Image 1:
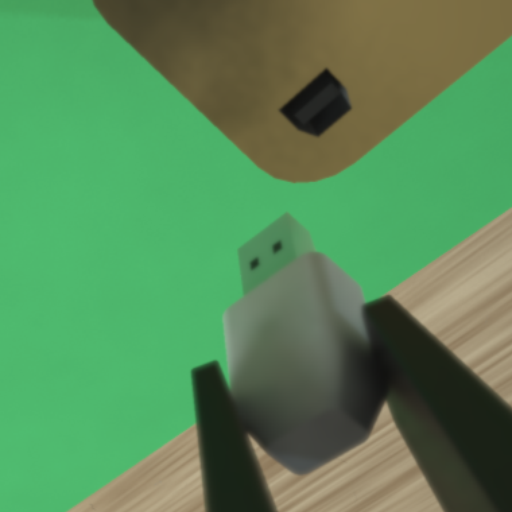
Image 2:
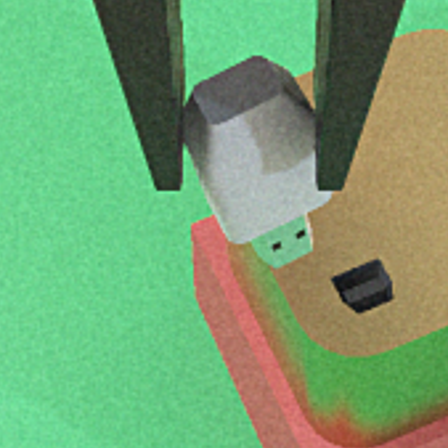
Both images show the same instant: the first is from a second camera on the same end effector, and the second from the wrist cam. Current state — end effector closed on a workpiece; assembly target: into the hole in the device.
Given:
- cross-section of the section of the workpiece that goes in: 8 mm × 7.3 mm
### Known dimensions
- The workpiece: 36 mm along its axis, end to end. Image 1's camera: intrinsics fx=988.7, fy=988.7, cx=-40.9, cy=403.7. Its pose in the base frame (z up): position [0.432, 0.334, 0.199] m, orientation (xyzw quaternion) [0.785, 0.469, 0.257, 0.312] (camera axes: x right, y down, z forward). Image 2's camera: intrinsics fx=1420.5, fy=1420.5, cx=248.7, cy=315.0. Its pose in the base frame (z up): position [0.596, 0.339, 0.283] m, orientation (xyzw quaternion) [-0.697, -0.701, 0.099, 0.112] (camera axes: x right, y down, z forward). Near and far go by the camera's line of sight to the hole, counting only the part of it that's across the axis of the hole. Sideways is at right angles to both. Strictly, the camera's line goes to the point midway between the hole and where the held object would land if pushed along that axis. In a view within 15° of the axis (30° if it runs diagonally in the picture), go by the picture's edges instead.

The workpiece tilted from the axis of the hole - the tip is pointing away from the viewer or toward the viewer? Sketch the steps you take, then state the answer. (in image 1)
Tip at [279, 245]
30 mm back along its center line: [309, 404]
If it were straight, that would be at [336, 388]
The difference has a component of 5.7 px away from the viewer
At about 6.93 px/mm, that's 5.7 / 6.93 = 0.8 mm
Its tail end leans asin(0.8 / 30) = 2° that way, so its tip points toward the viewer
Answer: Toward
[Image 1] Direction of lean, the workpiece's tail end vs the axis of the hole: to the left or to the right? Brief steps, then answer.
Tip at [279, 245]
30 mm back along its center line: [309, 404]
If it were straight, that would be at [336, 388]
The difference has a component of 31.1 px to the left
At about 9.68 px/mm, that's 31.1 / 9.68 = 3.2 mm
Its tail end leans asin(3.2 / 30) = 6° that way, so its tip points to the right
Answer: Left
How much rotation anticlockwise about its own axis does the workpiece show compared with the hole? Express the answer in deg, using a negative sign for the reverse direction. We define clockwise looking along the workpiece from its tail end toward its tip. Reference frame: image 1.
1
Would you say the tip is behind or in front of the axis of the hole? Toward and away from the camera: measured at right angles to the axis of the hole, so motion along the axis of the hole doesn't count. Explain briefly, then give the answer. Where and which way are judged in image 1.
Image 1: tip at [279, 245], hole at [318, 106]
Image 2: tip at [283, 239], hole at [365, 287]
Let g be the gap along the axis, d the offset away from image 1's camera, and s the offset to the right in image 1
s ≈ -12.0 mm
In image 1 it looks 12.9 mm out along the axis: 0.47 g + 0.88 d + 0.07 s = 12.9
In image 2 it looks 6.3 mm out along the axis: 0.49 g - 0.86 d + 0.15 s = 6.3
Solving: g = 22.7 mm, d = 3.5 mm
Answer: Behind
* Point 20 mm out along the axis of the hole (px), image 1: [355, 170]
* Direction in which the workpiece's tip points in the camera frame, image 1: [0.12, -0.69, 0.71]
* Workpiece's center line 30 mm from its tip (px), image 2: [245, 118]
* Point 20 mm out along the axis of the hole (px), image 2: [366, 217]
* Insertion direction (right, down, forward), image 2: [0.07, 0.47, 0.88]
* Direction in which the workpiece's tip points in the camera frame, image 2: [0.17, 0.43, 0.89]
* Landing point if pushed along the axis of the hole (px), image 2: [289, 318]
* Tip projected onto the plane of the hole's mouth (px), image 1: [248, 166]
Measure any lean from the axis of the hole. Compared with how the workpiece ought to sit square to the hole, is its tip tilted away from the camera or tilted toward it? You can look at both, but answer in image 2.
Away from the camera
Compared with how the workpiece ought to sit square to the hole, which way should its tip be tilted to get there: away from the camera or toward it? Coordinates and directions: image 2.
Toward it
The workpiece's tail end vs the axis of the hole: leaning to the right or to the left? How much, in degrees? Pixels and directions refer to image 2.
Left, 6°
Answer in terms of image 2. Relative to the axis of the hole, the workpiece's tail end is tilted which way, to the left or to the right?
Left
